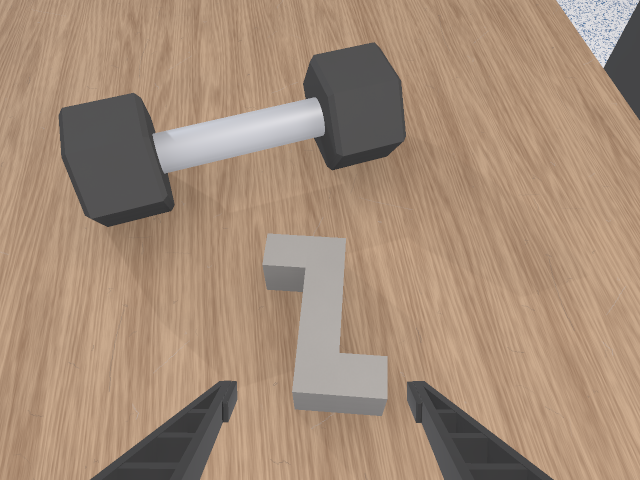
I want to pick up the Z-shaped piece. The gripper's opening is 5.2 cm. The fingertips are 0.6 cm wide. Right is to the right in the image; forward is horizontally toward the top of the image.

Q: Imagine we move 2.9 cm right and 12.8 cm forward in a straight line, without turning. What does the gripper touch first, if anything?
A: Nothing
